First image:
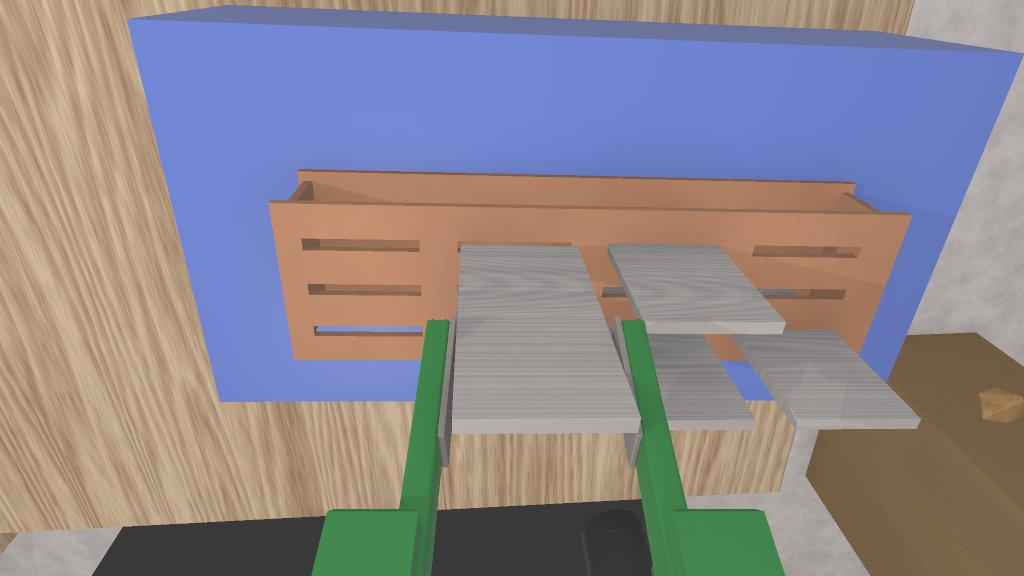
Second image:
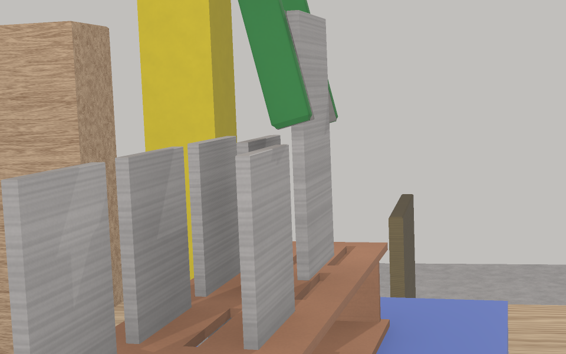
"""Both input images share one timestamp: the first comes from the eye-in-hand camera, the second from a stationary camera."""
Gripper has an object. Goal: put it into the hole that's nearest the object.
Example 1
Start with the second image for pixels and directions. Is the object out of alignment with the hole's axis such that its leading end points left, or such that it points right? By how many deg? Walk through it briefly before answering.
Leading end at [317, 267]
50 mm back along its center line: [311, 118]
If it were straight, that would be at [311, 118]
The difference has a component of 0.6 px left
At about 3.03 px/mm, that's 0.6 / 3.03 = 0.2 mm
Its tail end leans asin(0.2 / 50) = 0° that way
Final answer: 0°
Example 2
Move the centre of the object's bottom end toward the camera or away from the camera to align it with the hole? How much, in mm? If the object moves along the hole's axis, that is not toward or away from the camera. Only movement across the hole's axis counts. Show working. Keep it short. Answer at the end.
The second image: leading end at [317, 267], hole at [313, 285]
The first image: leading end at [519, 250], hole at [514, 247]
Let g be the gap along the axis, d the offset away from the second image's camera, and s the offset to the right in the second image
s ≈ 1.5 mm
In the second image it looks 5.9 mm out along the axis: 0.97 g + 0.23 d = 5.9
In the first image it looks 1.4 mm across the axis (right is positive): -1.0 d - 0.07 s = 1.4
Solving: g = 6.4 mm, d = -1.5 mm
Final answer: Away, 1.5 mm
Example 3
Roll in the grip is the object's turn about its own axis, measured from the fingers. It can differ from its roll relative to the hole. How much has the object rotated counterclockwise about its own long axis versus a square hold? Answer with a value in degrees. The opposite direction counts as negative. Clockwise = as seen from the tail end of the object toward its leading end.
-2
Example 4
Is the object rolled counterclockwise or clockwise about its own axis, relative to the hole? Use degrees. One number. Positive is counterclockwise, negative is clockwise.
0
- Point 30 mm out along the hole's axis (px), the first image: [520, 290]
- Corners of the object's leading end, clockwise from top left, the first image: [460, 244], [577, 245], [576, 256], [460, 255]
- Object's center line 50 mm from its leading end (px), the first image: [532, 334]
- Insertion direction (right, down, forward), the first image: [-0.05, -0.47, 0.88]
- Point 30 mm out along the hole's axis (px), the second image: [309, 197]
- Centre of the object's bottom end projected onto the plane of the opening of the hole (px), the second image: [317, 286]
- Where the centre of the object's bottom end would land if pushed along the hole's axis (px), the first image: [518, 242]
